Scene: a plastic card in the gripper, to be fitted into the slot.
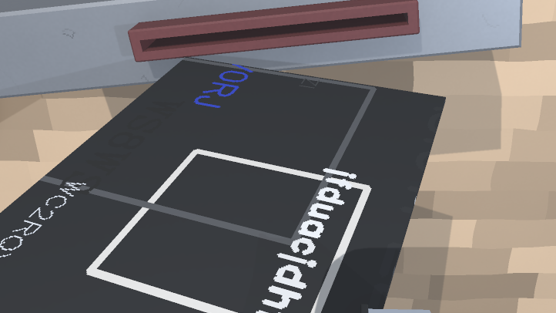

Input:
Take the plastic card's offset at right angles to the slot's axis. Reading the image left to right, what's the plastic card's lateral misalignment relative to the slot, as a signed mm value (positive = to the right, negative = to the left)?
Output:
+9 mm
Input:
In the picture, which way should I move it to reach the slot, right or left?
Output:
left
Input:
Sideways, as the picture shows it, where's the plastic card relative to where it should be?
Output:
Too far right
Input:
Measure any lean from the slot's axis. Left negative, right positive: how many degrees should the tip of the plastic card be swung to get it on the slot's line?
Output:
-15°
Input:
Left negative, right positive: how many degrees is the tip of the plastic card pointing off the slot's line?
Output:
15°
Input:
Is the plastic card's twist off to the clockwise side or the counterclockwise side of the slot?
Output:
clockwise
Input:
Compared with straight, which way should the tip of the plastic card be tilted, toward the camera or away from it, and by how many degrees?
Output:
Away from the camera, 15°
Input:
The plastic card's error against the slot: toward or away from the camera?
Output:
Away
